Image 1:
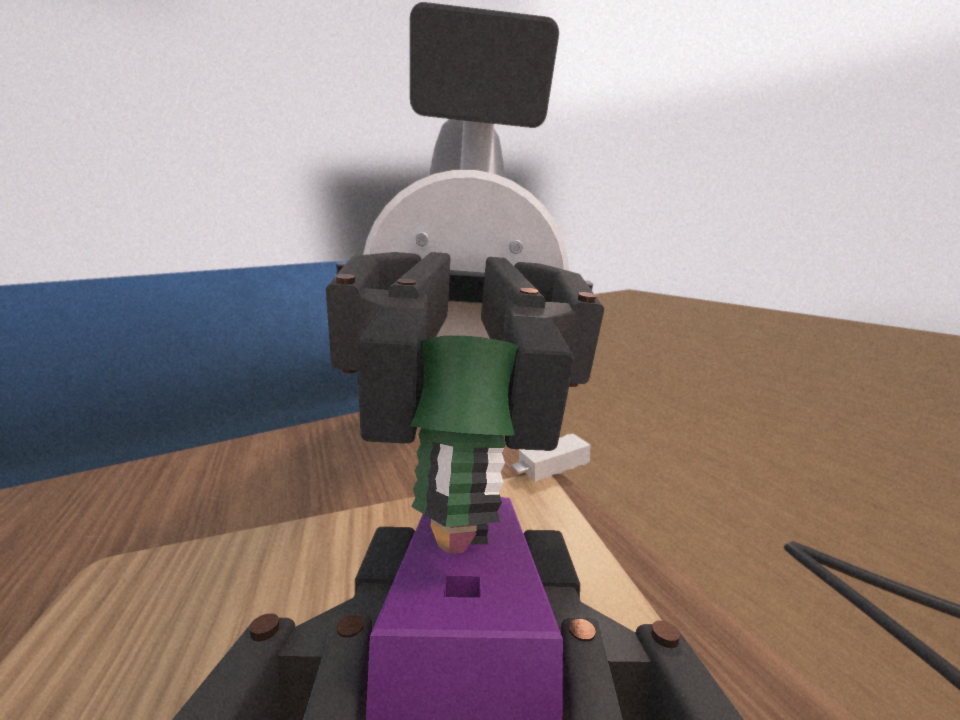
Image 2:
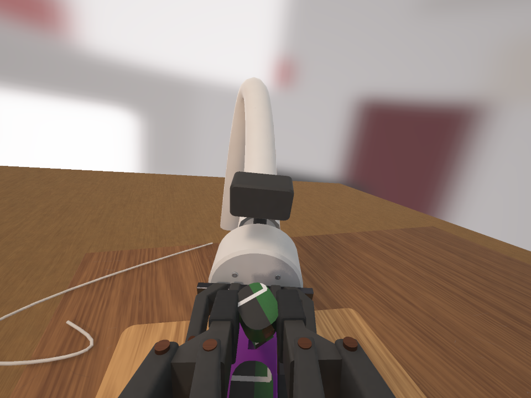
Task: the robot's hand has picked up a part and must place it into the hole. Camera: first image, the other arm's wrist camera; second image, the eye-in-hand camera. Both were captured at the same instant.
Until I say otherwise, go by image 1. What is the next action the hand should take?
Tilt the part's rear end 3° to the left and 2° toward the viewer, pivoting on its tip. Twist it 32° clockwise, as seen from its rear end. Shift the part 2.3 mm to the right and 1.1 mm away from the viewer. Then slide it straight in.

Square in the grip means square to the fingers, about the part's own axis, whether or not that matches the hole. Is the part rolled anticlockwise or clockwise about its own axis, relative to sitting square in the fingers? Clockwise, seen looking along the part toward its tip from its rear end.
Anticlockwise

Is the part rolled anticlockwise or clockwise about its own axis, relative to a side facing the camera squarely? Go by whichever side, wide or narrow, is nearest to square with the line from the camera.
Anticlockwise
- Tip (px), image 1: (451, 549)
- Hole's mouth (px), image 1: (462, 586)
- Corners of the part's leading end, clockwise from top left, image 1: (438, 547), (452, 545), (463, 552), (449, 554)
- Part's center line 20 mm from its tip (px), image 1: (460, 437)
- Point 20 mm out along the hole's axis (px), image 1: (465, 473)
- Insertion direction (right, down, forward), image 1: [-0.03, 1.00, -0.09]
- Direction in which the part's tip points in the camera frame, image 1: [-0.08, 0.99, -0.13]
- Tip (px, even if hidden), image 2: (258, 334)
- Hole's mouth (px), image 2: (254, 341)
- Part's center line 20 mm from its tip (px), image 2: (257, 320)
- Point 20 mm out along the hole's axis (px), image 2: (255, 326)
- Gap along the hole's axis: 6.7 mm
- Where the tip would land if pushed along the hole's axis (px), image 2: (258, 339)
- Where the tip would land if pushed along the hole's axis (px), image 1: (449, 588)
